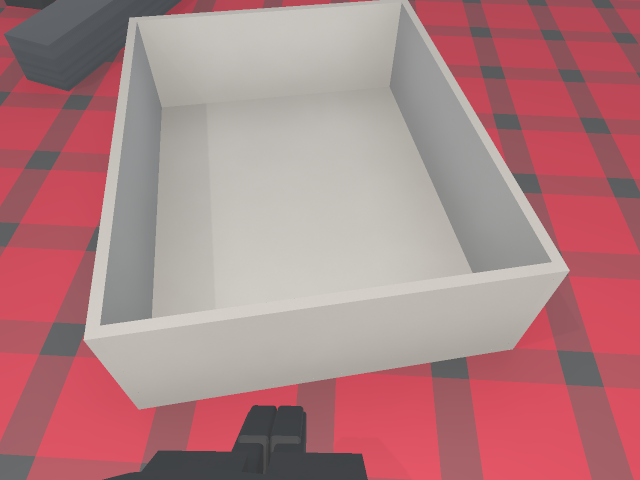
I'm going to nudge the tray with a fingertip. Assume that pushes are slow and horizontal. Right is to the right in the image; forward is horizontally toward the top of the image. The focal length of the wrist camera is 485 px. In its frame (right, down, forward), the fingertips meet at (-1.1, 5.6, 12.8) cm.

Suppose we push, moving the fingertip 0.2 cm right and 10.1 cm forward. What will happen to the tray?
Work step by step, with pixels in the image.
The push goes from (276, 453) to (294, 183).
In the image, it goes mostly up.
The center of mass is at (299, 178). Projected to the push's height, it's at (297, 135).
The push's line passes through the center of mass.
Pushing up, through the center of mass, slides it with almost no turn.
Answer: It slides along with almost no turn.

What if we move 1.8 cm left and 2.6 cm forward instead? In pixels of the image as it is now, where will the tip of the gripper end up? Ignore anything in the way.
(219, 359)
